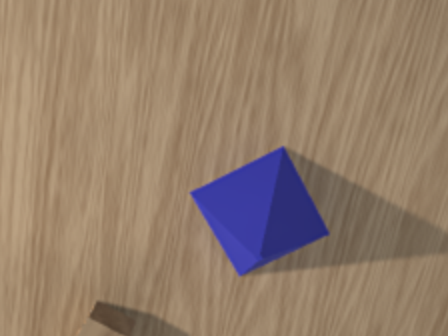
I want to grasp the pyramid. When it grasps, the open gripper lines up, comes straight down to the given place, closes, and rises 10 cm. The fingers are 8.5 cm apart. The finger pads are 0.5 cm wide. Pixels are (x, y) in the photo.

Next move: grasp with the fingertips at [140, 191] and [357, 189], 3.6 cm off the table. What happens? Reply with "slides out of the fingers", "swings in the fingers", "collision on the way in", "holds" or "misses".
misses
